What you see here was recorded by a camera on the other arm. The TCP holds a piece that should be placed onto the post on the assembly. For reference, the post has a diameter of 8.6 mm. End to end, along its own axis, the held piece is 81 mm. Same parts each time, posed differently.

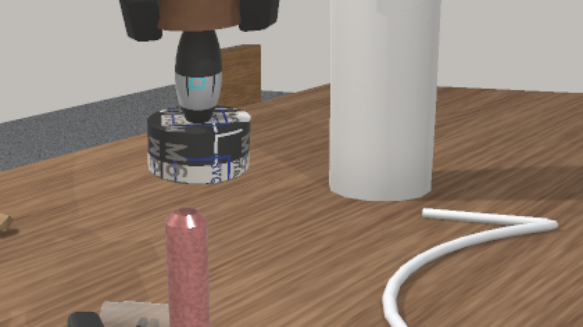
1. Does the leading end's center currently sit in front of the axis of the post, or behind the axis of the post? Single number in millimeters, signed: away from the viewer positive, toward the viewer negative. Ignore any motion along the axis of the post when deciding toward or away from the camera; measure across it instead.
8

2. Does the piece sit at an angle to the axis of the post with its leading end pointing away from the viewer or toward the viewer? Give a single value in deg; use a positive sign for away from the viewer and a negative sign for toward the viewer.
5

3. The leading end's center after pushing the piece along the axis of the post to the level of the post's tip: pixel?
[198, 198]

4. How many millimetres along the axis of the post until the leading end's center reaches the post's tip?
7 mm

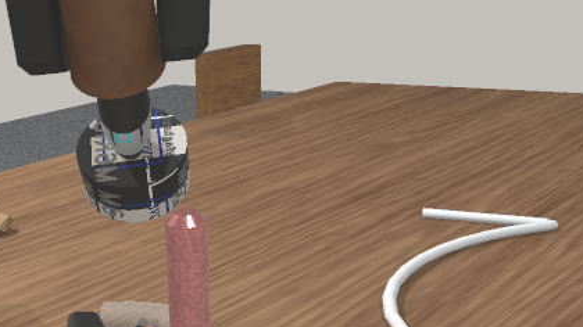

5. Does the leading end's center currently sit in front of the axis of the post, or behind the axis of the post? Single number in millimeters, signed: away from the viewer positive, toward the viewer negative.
-3

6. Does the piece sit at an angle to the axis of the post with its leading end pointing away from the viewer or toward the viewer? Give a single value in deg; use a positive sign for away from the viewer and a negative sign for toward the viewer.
33

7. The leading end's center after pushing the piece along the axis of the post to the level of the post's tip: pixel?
[138, 218]

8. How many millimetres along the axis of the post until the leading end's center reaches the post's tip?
8 mm

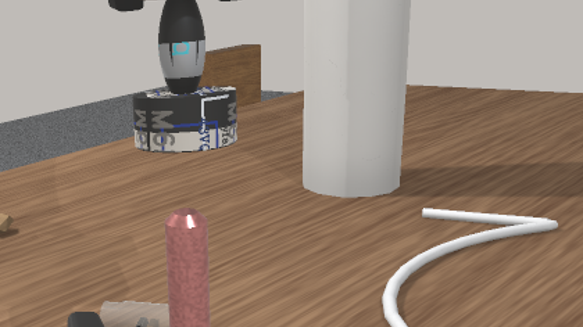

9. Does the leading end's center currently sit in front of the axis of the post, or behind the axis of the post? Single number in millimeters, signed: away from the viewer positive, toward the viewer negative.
7

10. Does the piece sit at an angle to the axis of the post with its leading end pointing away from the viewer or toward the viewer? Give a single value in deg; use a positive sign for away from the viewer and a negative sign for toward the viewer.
-4

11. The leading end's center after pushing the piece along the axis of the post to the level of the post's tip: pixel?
[187, 201]

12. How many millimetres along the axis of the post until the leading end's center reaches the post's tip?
13 mm

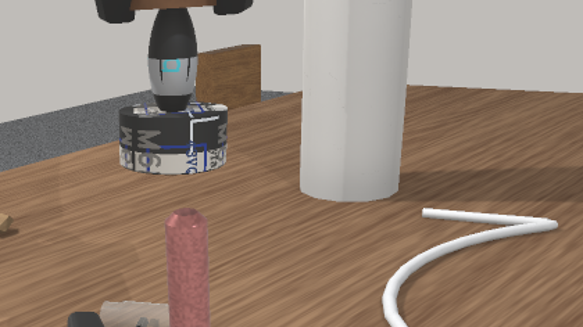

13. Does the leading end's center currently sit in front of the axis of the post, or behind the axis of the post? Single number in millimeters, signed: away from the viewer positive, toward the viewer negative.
-1

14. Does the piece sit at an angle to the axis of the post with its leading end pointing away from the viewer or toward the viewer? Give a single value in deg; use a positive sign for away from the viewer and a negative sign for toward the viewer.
-2

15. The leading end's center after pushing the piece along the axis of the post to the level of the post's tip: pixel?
[174, 213]

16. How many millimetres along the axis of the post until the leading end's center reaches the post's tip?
11 mm

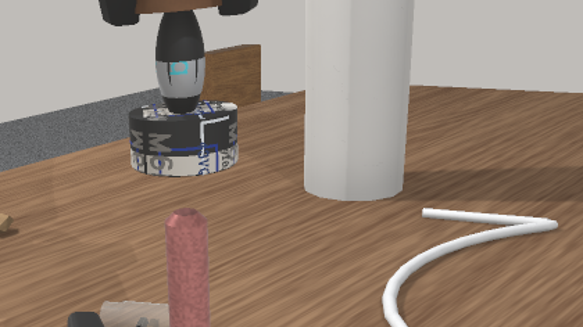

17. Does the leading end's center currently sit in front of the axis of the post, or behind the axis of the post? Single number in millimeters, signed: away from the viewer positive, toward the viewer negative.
0

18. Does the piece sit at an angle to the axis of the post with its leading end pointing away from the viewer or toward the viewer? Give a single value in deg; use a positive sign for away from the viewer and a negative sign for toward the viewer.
0

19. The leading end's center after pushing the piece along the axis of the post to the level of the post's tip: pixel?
[185, 211]

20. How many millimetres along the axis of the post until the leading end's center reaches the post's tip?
10 mm

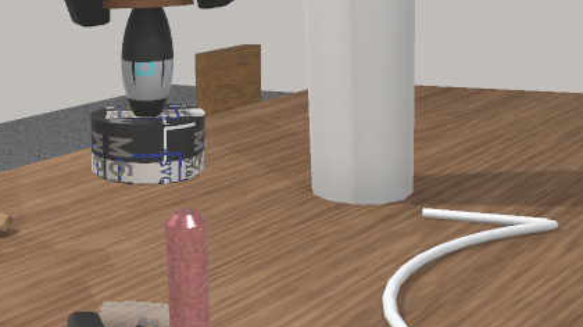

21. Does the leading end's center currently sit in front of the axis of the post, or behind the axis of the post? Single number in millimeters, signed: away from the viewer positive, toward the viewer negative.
-9

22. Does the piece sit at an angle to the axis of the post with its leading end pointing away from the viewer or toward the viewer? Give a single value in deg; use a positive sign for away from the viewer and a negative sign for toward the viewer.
0

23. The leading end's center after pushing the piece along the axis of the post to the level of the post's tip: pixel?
[150, 228]

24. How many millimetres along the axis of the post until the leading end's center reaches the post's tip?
12 mm

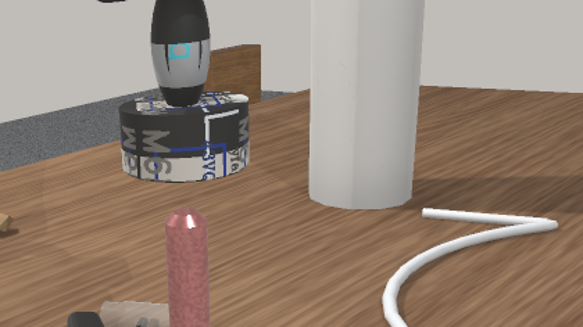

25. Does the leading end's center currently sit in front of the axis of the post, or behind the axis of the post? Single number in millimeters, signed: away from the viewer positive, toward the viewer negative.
-20

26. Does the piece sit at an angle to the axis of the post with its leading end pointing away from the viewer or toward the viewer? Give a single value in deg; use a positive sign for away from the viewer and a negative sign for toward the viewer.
0

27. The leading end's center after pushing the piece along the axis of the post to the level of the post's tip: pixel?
[187, 249]

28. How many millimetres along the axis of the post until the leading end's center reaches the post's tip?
15 mm

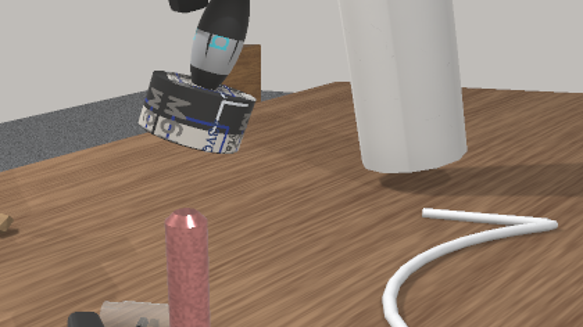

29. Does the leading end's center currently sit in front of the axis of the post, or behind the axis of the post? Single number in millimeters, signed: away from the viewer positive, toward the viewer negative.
4

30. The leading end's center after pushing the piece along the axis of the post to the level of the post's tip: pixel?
[189, 205]

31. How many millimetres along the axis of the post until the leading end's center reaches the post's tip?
15 mm
